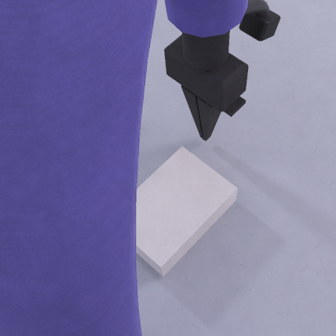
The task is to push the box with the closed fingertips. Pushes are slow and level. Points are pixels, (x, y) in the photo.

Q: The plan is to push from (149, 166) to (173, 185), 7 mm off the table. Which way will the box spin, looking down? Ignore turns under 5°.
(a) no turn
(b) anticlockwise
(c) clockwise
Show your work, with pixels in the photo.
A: In the photo, it goes mostly right.
The center of mass is at (173, 208).
The push's line passes above the center of mass.
Pushing right, above the center of mass, turns it clockwise.
Answer: c
